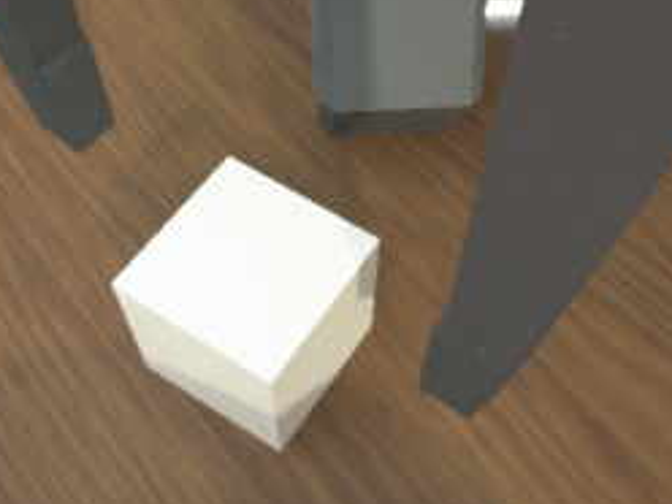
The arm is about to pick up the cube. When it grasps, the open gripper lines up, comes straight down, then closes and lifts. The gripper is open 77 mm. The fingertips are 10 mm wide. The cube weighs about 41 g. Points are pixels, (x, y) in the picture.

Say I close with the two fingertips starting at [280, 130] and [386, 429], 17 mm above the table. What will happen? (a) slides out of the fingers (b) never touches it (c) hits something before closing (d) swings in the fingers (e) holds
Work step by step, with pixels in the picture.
Way in: clear.
The fingers overlap it by 19 mm from their tips.
They meet a corner or a slope.
That's too steep for friction to hold.
Answer: a
